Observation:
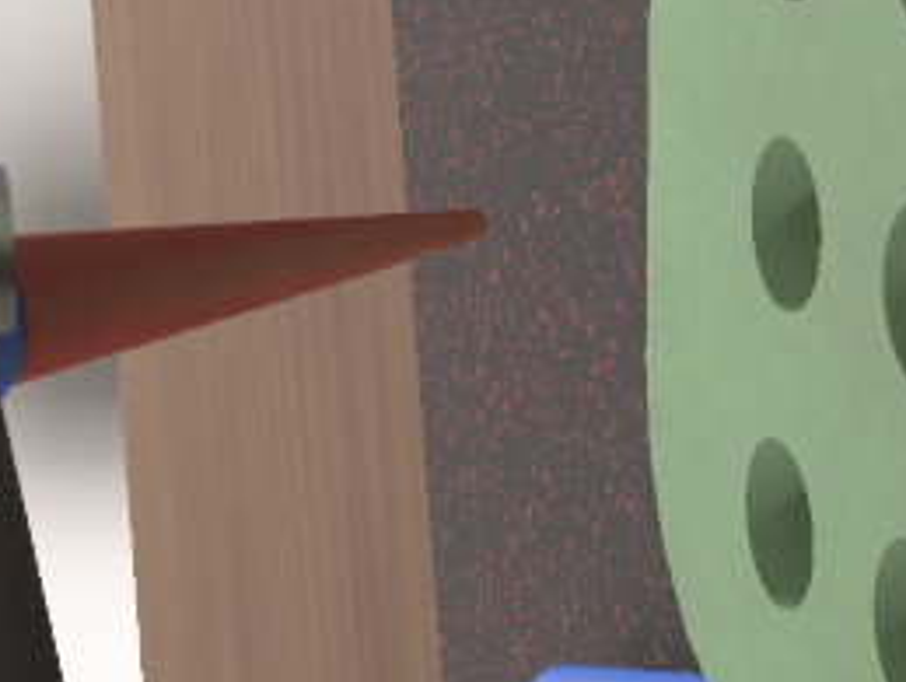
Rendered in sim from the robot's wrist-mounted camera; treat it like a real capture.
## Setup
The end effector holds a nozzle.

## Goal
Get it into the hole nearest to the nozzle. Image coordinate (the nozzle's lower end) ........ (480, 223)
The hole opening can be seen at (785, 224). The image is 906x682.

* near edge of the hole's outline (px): (820, 222)
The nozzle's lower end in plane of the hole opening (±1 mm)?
no
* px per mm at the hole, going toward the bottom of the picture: 19.7
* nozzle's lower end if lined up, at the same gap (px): (470, 242)
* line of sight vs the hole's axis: 69°
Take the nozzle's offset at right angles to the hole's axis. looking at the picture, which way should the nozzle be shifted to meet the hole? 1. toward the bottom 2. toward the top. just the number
1
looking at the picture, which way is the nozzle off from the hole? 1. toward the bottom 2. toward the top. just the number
2
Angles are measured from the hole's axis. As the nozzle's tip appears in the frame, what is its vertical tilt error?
Tip tilted up
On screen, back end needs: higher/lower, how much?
Higher, 6°
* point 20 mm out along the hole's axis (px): (389, 247)
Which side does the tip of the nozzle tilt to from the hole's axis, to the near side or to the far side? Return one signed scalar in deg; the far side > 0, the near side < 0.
15
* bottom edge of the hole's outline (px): (791, 312)
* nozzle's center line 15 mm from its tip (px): (208, 273)
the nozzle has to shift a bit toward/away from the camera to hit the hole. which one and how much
away, 2.1 mm
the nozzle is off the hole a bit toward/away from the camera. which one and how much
toward, 2.1 mm
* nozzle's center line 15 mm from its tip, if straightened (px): (180, 240)
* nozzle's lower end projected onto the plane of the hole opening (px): (800, 204)
